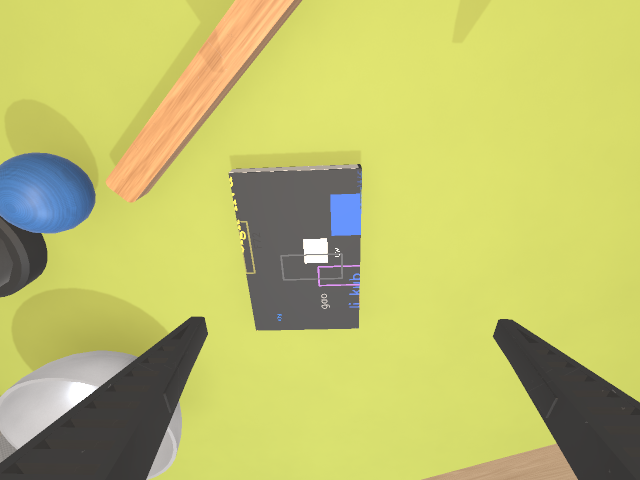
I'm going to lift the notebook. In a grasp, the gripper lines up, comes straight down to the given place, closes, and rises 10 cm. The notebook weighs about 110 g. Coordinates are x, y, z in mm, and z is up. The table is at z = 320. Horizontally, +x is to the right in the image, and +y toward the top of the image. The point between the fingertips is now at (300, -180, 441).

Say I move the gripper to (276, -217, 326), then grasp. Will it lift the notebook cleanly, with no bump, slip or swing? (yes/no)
yes

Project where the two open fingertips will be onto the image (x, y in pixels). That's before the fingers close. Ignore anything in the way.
(234, 257) and (377, 258)

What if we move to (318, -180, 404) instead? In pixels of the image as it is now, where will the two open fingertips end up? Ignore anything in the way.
(270, 271) and (496, 273)

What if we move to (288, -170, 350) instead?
(234, 210) and (408, 211)

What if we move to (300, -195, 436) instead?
(217, 345) and (479, 347)

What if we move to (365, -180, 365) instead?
(360, 236) and (544, 237)

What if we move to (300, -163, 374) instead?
(242, 215) and (442, 216)

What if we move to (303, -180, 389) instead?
(245, 256) and (452, 257)

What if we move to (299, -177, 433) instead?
(210, 306) and (486, 308)

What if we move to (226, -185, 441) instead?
(18, 335) and (297, 337)
